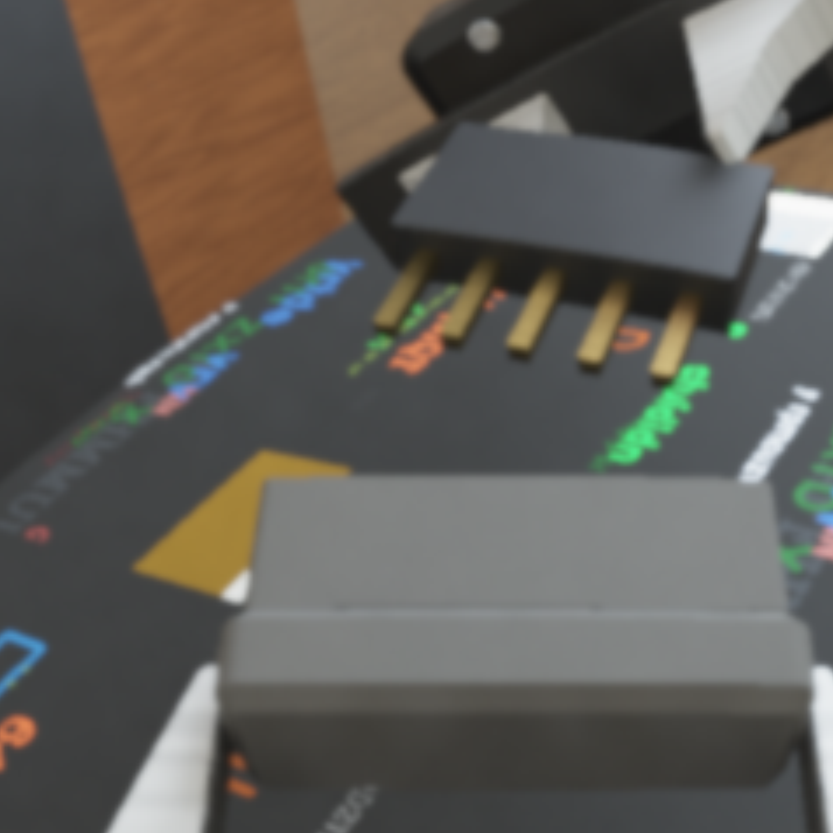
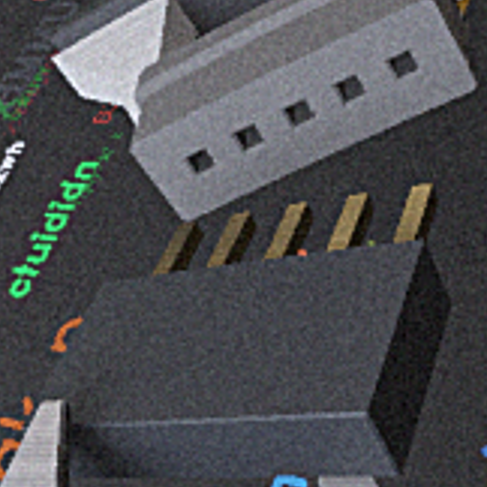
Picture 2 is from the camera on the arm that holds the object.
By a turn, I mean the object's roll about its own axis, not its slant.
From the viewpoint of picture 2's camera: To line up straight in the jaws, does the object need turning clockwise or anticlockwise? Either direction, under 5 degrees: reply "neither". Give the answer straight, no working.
clockwise

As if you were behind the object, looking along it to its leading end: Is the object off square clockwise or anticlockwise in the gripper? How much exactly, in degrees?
30 degrees anticlockwise

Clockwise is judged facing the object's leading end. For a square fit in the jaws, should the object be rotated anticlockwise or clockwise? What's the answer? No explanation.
anticlockwise

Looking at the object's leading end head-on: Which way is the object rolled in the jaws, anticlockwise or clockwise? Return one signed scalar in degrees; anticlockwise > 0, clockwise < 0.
-30
